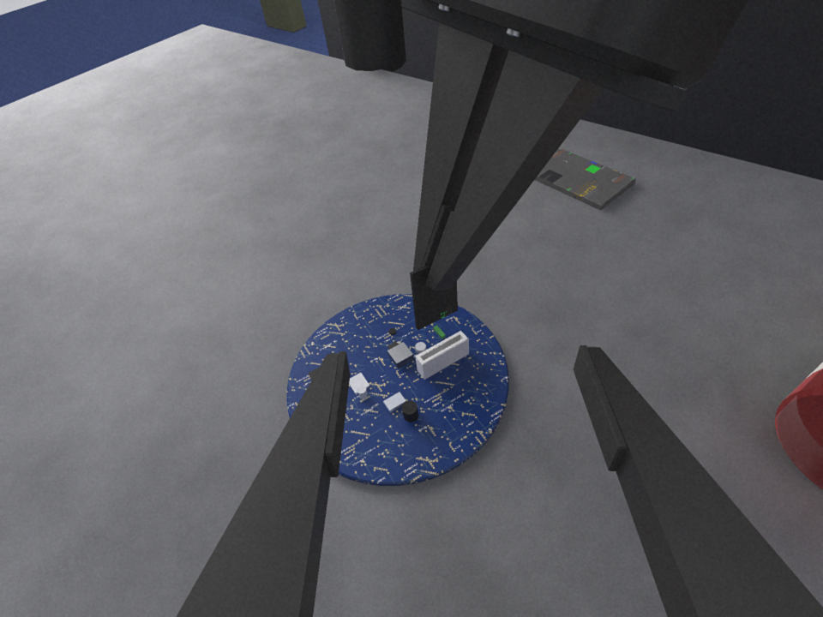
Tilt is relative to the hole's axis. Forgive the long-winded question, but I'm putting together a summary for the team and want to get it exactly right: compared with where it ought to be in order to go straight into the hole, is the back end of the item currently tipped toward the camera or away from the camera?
Away
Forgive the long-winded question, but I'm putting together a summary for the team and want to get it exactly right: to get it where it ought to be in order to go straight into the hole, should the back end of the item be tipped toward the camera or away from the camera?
Toward
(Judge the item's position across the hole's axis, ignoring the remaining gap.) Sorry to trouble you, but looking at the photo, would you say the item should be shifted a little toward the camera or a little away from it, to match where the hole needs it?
toward
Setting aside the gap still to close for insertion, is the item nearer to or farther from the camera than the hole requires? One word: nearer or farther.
farther
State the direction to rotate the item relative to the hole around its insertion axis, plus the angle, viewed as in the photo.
clockwise, 3°
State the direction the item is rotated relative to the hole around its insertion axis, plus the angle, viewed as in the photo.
counterclockwise, 3°
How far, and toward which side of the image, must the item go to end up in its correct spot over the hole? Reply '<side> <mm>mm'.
right 1.5mm
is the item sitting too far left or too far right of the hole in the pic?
too far left
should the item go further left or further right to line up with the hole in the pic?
further right
